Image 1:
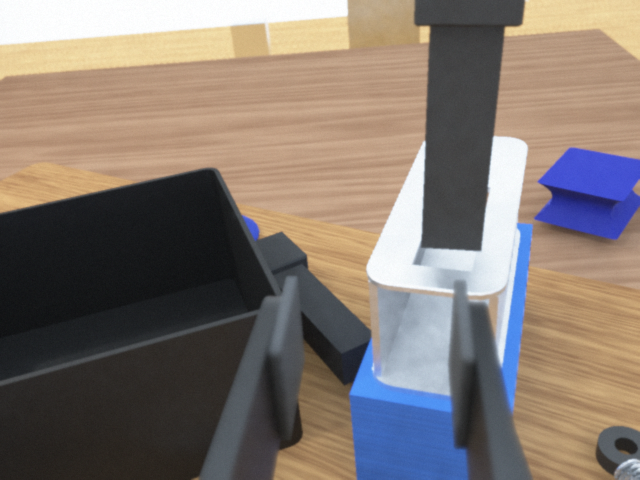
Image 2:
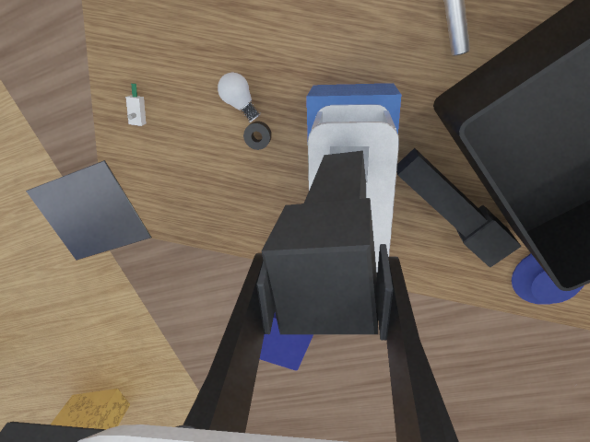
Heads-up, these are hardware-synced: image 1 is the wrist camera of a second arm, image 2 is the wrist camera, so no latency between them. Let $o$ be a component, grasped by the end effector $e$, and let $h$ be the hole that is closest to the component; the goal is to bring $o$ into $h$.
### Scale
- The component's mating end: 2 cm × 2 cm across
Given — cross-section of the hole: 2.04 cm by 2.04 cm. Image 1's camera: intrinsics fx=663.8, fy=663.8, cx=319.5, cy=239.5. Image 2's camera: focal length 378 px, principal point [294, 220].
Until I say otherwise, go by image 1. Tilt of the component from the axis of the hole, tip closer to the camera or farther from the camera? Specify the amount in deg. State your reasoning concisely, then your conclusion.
Tip at [451, 232]
50 mm back along its center line: [461, 97]
If it were straight, that would be at [454, 94]
The difference has a component of 3.0 px closer to the camera
At about 1.16 px/mm, that's 3.0 / 1.16 = 2.6 mm
Its back end leans asin(2.6 / 50) = 3° that way, so its tip points farther from the camera
=> 3 deg farther

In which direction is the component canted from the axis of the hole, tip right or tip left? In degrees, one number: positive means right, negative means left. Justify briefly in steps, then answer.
Tip at [451, 232]
50 mm back along its center line: [461, 97]
If it were straight, that would be at [454, 94]
The difference has a component of 6.8 px right
At about 3.35 px/mm, that's 6.8 / 3.35 = 2.0 mm
Its back end leans asin(2.0 / 50) = 2° that way, so its tip points left
=> -2

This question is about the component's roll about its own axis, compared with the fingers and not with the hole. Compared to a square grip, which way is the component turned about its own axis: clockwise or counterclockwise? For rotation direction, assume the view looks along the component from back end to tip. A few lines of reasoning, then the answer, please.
Across its tip, its midline runs from [422, 231] to [481, 234]
Square in the fingers, that would run from [422, 229] to [481, 236]
So it's rolled about 7° counterclockwise
=> counterclockwise

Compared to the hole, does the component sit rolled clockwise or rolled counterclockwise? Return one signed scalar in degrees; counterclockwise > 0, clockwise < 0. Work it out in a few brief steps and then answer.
Across its tip, its midline runs from [422, 231] to [481, 234]
Matched to the hole, that would run from [422, 229] to [481, 236]
So it's rolled about 7° counterclockwise
=> +7

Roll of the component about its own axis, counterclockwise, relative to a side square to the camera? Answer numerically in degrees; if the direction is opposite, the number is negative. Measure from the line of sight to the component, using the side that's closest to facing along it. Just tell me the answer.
+1

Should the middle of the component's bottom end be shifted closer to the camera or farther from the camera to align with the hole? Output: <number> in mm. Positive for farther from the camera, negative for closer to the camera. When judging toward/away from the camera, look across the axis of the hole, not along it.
-0.7

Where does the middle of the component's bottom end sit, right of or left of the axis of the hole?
right

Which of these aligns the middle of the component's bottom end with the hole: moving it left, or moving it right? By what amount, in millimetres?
1.8 mm left
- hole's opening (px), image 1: [445, 251]
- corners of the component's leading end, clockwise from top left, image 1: [424, 215], [480, 218], [481, 251], [420, 247]
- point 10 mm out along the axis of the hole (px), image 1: [446, 227]
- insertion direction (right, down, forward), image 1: [0.09, 0.85, 0.53]
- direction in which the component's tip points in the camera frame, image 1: [0.06, 0.82, 0.58]
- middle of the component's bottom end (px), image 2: [345, 171]
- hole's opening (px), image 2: [348, 164]
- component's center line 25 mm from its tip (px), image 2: [342, 187]
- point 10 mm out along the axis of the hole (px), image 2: [348, 171]
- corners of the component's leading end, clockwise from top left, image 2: [323, 154], [363, 150], [366, 187], [328, 191]
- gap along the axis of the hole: 7.5 mm
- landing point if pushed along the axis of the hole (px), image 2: [345, 166]
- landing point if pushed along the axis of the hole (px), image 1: [451, 250]
